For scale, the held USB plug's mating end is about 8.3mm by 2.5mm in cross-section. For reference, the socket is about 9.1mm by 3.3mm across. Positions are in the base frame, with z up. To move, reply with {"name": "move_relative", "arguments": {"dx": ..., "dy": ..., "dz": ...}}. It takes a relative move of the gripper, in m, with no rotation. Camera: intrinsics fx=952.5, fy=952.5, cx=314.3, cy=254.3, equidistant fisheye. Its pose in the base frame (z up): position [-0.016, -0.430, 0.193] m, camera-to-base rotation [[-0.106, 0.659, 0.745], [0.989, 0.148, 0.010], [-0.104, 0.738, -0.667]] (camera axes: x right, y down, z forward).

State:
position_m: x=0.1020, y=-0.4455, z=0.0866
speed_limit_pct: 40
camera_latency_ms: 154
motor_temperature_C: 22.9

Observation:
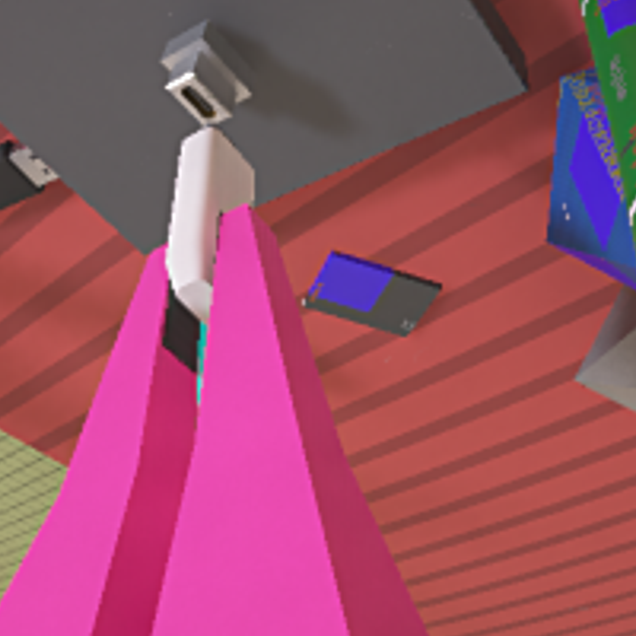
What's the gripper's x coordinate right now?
0.1020 m
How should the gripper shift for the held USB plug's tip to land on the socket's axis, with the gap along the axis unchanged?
{"name": "move_relative", "arguments": {"dx": -0.0015, "dy": -0.0057, "dz": 0.0000}}
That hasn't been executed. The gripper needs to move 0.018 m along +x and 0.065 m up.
{"name": "move_relative", "arguments": {"dx": 0.0180, "dy": 0.0000, "dz": 0.0650}}
